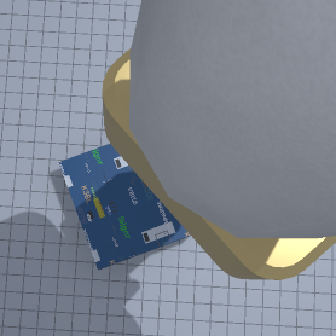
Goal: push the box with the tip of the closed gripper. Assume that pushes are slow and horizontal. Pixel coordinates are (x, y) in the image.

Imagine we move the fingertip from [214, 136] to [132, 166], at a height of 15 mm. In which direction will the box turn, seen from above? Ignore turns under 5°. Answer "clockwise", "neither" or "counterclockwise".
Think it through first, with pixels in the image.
In the image, it goes mostly left.
The center of mass is at [125, 199].
The push's line passes above the center of mass.
Pushing left, above the center of mass, turns it counterclockwise.
Answer: counterclockwise
